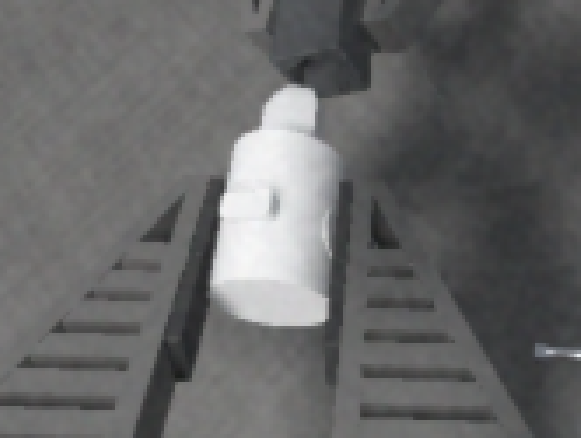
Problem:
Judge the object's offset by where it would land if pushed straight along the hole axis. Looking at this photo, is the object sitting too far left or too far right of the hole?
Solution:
It's sitting too far left.

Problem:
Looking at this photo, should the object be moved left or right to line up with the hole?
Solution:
It should be moved right.

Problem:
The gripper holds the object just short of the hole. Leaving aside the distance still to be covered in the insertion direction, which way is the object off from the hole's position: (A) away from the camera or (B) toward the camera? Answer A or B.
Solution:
A

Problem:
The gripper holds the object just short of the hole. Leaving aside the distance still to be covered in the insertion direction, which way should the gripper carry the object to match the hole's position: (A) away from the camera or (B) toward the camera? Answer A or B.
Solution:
B

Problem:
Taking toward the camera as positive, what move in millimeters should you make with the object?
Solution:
7.5 mm
